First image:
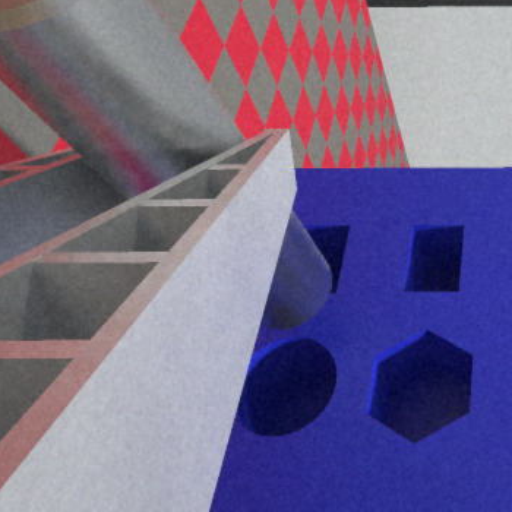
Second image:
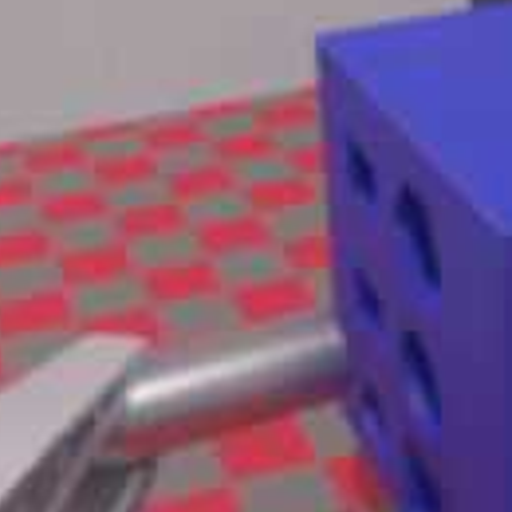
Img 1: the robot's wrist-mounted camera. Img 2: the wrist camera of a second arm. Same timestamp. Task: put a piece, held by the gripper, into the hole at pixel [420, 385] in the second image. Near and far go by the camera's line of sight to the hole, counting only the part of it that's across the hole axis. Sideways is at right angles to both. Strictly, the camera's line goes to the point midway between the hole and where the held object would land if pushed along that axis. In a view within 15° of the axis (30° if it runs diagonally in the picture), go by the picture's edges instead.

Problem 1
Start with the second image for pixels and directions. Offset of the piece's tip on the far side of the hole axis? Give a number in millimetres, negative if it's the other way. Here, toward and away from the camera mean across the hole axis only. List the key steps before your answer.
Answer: The second image: leading end at (339, 350), hole at (420, 385)
The first image: leading end at (290, 289), hole at (285, 384)
Let g be the gap along the axis, d the offset away from the second image's camera, and s the offset downward in the second image
s ≈ -11.3 mm
In the second image it looks 16.1 mm out along the axis: 0.96 g + 0.27 d + 0.01 s = 16.1
In the first image it looks 17.6 mm out along the axis: 0.48 g + 0.86 d + 0.16 s = 17.6
Solving: g = 12.5 mm, d = 15.6 mm
=> 15.6

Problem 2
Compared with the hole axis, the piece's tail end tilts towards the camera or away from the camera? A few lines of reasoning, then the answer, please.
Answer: If it were straight, the piece would be seen about 77° from end-on
It's seen about 73° from end-on
Its tail end leans 77 - 73 = 4° towards the camera, so its leading end points away from the camera
=> towards

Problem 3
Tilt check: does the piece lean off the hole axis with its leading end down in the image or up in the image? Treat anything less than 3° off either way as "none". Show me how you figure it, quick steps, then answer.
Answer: Leading end at (339, 350)
50 mm back along its center line: (126, 412)
If it were straight, that would be at (120, 398)
The difference has a component of 15.6 px down in the image
At about 4.61 px/mm, that's 15.6 / 4.61 = 3.4 mm
Its tail end leans asin(3.4 / 50) = 4° that way, so its leading end points up in the image
=> up
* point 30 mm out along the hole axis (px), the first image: (243, 330)
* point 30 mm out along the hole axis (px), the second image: (286, 415)
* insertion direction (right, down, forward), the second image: [0.96, -0.21, 0.19]
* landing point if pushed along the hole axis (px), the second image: (390, 339)
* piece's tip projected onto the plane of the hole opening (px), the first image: (303, 312)

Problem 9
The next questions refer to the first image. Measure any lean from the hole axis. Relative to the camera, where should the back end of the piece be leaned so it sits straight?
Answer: Away from the camera
